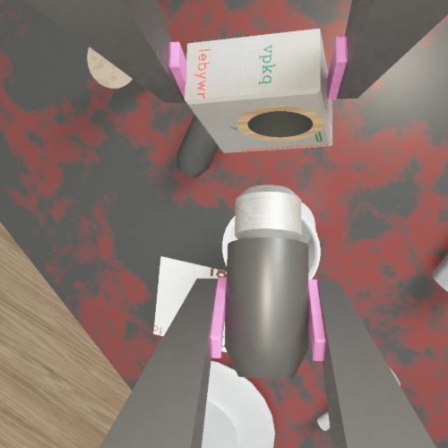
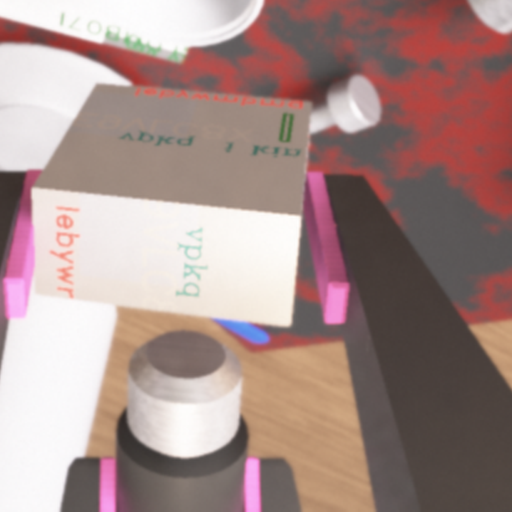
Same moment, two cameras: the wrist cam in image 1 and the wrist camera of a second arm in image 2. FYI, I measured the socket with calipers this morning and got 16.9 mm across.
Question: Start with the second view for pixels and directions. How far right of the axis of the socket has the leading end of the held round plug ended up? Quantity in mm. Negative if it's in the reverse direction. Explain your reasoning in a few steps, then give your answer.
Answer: Tip at [185, 353], socket at [210, 250]
Gap along the axis ≈ 17.9 mm
Pushed straight in, it lands at [190, 246]
Its miss has a component of 20.1 px left
Scale that way ≈ 7.2 px/mm
Offset = 20.1 / 7.2 = 2.8 mm
Final answer: -2.8

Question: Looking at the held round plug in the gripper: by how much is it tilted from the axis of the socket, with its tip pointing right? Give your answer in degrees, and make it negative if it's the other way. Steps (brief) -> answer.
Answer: Tip at [185, 353]
20 mm back along its center line: [181, 461]
If it were straight, that would be at [181, 461]
The difference has a component of 0.0 px right
At about 6.54 px/mm, that's 0.0 / 6.54 = 0.0 mm
Its tail end leans asin(0.0 / 20) = 0° that way
Final answer: 0
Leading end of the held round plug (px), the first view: [268, 191]
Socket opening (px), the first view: [280, 124]
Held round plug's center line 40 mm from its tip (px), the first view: [266, 353]
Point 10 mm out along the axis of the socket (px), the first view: [279, 161]
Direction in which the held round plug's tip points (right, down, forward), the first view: [0.03, -0.97, 0.23]
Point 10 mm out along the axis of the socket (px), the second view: [207, 310]
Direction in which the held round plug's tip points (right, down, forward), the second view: [0.02, -0.92, -0.38]
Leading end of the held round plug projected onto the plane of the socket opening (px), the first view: [269, 126]

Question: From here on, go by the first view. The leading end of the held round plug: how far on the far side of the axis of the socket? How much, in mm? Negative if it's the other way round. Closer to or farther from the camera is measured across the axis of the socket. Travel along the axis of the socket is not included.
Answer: 0.7

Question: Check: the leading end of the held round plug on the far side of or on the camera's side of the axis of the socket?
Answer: Far side

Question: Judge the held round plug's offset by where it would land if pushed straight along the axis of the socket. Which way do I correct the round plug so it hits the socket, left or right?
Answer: right

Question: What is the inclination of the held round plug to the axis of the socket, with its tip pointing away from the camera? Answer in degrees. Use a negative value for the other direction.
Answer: 0

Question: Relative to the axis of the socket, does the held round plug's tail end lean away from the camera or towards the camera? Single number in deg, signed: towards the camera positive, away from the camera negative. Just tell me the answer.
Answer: 0
